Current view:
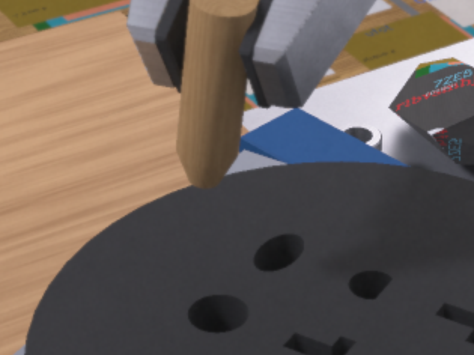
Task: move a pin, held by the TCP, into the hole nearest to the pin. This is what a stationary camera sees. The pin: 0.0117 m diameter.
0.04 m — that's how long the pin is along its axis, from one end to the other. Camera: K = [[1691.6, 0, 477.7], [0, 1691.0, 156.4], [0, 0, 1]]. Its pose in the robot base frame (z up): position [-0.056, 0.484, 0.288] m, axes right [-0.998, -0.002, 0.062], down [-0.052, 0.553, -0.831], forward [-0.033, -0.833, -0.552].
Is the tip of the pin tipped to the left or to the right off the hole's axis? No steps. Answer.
Left
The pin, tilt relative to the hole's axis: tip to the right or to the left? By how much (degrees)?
Left, 6°
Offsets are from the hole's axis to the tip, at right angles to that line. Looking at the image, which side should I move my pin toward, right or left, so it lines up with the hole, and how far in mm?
Right, 1.9 mm
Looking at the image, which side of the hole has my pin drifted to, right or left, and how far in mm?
Left, 1.9 mm
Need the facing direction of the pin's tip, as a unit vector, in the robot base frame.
[0.12, -0.05, -0.99]
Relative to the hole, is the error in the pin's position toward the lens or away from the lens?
Away from the lens
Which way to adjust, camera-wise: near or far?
Near.
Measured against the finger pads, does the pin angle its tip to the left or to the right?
Left
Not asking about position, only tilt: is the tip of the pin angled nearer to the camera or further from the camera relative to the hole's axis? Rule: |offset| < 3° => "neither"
Further
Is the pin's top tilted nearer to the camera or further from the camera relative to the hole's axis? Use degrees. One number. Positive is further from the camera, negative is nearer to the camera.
-4
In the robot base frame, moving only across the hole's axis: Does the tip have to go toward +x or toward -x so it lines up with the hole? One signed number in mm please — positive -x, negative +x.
2.6
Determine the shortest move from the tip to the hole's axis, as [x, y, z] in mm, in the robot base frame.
[-2.6, 4.3, 0.0]
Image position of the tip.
[204, 178]
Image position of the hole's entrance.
[218, 313]
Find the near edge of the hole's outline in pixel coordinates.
[219, 332]
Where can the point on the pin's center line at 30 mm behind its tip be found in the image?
[218, 46]
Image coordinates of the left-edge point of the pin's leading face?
[188, 177]
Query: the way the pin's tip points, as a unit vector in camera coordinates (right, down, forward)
[-0.18, 0.79, 0.58]
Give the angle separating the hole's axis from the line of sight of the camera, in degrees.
51°
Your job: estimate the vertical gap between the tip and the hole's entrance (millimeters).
29.0 mm
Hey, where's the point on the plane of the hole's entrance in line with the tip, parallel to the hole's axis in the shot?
[208, 299]
